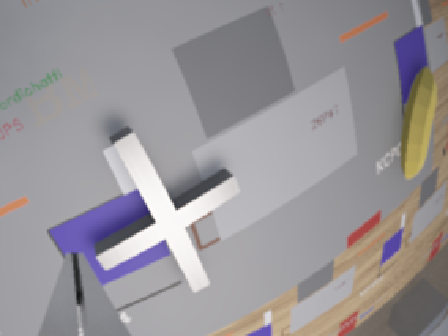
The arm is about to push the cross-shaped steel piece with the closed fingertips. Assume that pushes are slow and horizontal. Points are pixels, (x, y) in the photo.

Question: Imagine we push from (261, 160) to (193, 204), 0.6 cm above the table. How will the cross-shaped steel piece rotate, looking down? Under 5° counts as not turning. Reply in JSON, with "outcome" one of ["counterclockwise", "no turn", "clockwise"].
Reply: {"outcome": "no turn"}
